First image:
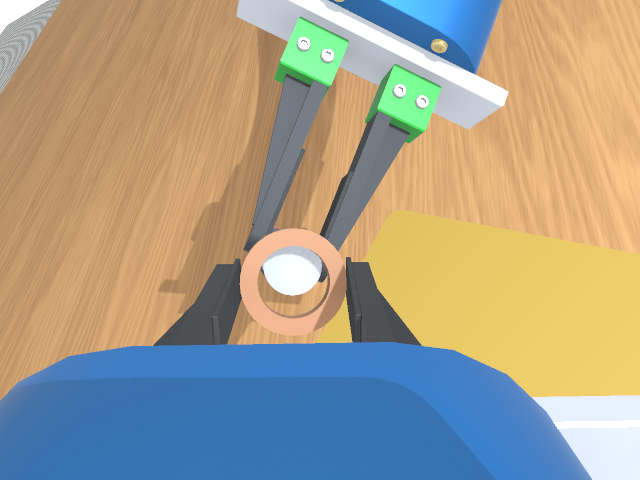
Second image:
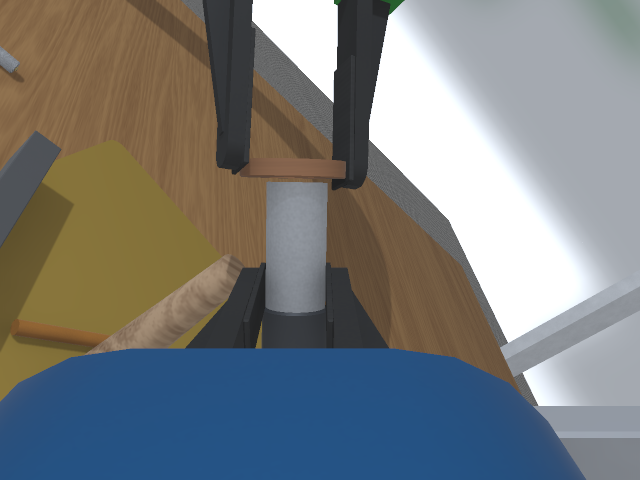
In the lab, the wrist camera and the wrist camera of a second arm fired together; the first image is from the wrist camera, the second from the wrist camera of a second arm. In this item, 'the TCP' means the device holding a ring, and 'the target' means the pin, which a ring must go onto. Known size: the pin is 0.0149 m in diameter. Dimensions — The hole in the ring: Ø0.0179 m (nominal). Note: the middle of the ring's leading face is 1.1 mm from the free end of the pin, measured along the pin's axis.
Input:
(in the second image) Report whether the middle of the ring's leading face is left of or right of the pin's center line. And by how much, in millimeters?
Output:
1.1 mm left
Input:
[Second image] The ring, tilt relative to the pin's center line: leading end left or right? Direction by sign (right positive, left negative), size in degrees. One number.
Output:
0
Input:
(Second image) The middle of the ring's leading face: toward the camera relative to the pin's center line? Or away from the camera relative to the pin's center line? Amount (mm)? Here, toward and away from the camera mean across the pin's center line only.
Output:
3.3 mm away
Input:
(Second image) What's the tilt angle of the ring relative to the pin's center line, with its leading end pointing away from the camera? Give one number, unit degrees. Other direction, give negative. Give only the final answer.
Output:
0
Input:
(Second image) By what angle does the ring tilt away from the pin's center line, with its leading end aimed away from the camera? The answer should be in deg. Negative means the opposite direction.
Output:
0
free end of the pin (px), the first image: [292, 266]
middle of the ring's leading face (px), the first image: [292, 280]
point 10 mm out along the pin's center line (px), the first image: [296, 269]
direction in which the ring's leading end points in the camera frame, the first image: [-0.13, -0.04, 0.99]
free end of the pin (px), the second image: [297, 182]
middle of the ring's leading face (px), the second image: [292, 177]
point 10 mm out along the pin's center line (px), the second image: [297, 140]
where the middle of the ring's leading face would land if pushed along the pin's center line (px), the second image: [292, 182]
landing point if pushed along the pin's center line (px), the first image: [292, 279]
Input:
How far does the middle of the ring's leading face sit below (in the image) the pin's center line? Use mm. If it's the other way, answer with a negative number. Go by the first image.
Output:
3.5
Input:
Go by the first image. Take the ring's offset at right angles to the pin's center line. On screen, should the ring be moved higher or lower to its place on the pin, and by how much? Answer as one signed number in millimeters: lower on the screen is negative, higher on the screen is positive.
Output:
+3.5 mm
